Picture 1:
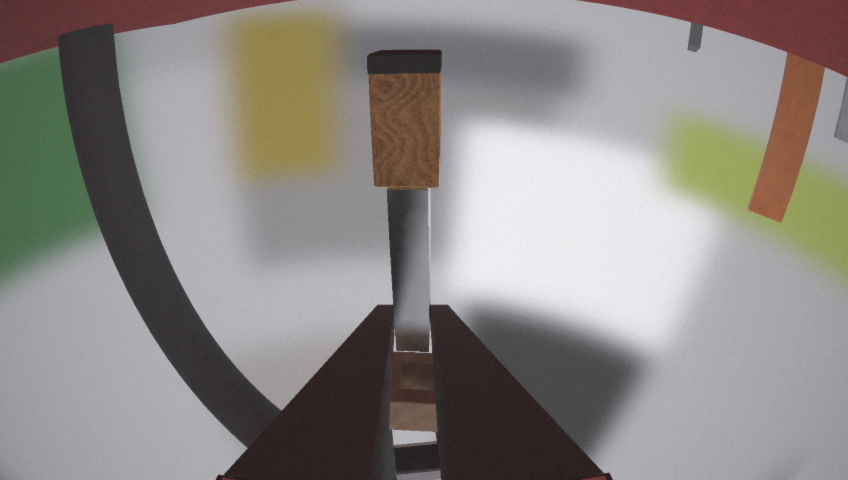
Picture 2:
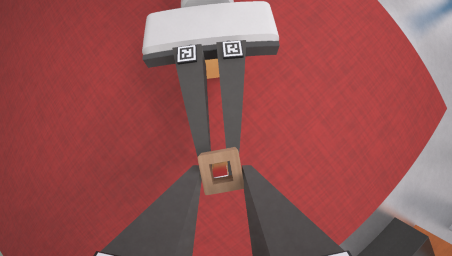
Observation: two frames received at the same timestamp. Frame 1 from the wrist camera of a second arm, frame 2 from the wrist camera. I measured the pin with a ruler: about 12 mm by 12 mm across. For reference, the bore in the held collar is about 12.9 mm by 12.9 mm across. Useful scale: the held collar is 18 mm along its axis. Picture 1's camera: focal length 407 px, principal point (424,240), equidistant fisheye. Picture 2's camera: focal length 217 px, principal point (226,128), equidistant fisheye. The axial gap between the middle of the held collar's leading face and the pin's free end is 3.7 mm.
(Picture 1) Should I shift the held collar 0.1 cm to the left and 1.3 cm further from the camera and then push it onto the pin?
Yes. It's already straight, so go ahead.
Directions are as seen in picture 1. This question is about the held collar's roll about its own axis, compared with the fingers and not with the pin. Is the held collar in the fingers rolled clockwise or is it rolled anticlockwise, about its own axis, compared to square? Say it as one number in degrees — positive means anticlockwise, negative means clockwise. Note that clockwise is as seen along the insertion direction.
10
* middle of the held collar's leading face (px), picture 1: (418,376)
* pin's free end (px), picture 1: (413,343)
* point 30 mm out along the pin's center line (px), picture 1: (415,392)
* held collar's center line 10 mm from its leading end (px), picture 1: (419,393)
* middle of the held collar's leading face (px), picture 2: (221,167)
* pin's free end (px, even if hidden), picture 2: (221,185)
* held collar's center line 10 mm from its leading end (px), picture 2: (221,170)
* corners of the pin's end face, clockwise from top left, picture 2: (214,180), (225,178), (227,189), (216,191)
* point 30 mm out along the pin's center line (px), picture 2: (220,198)
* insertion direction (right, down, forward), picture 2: [-0.02, 0.01, 1.00]
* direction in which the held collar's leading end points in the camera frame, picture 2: [-0.02, 0.01, 1.00]
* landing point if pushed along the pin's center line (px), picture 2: (221,166)
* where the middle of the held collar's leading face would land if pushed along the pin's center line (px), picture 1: (418,369)
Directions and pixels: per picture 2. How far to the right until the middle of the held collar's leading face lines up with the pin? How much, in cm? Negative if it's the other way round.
0.0
